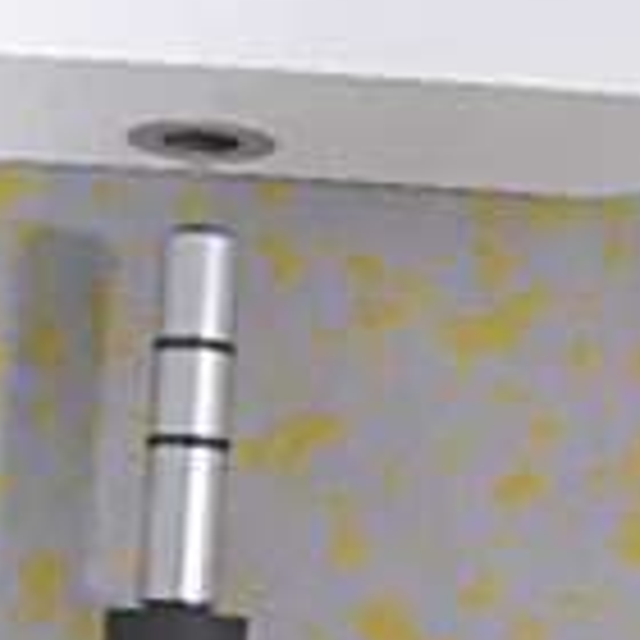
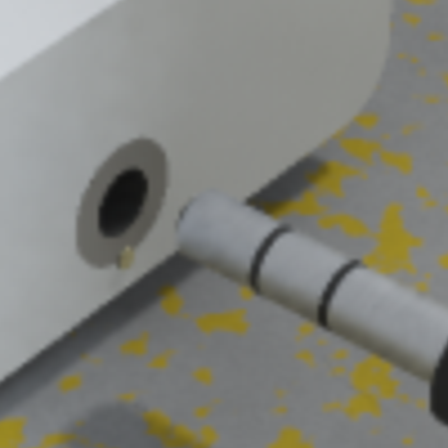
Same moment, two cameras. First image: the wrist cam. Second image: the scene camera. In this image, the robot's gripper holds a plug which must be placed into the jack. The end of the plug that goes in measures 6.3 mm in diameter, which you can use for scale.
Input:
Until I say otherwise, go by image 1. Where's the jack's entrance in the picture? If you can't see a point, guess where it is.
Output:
(201, 141)
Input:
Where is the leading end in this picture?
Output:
(202, 230)
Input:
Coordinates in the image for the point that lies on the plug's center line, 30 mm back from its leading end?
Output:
(176, 613)
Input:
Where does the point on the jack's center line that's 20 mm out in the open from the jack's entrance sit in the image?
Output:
(186, 388)
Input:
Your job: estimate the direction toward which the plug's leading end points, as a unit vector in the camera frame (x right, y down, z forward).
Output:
[0.07, -0.98, 0.16]
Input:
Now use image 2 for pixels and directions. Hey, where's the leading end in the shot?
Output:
(192, 218)
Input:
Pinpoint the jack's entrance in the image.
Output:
(122, 203)
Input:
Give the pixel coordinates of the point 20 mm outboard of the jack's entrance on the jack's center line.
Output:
(299, 293)
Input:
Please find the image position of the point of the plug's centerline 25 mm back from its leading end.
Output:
(422, 337)
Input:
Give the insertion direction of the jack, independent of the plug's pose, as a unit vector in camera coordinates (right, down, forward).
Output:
[-0.77, -0.43, 0.48]
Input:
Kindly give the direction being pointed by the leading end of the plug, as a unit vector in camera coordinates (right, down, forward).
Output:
[-0.76, -0.44, 0.47]
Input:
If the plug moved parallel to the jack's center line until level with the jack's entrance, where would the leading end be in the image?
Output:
(125, 184)
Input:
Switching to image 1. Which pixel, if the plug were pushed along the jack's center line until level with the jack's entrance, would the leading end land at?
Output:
(208, 136)
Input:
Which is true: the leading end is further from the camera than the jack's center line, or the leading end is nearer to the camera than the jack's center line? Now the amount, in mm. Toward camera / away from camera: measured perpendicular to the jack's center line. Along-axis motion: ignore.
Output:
nearer, 1.7 mm
